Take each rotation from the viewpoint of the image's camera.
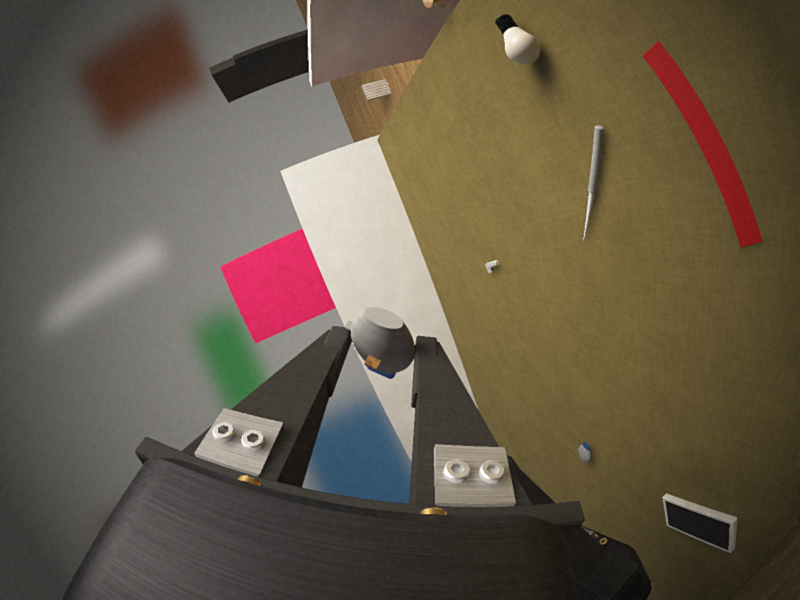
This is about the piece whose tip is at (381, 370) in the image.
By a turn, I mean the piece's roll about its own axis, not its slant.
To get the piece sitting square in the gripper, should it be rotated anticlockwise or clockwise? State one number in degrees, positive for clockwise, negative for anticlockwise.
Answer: -18.3
